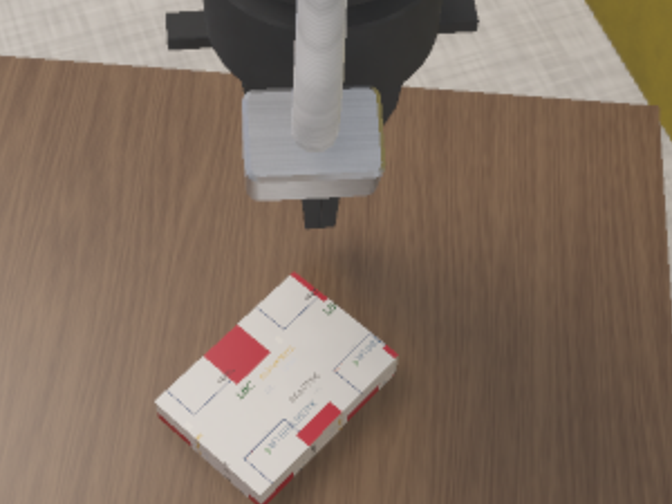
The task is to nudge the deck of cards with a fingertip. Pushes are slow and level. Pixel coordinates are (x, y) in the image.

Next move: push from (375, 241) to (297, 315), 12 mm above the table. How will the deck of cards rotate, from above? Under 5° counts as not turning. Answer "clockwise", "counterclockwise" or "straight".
counterclockwise
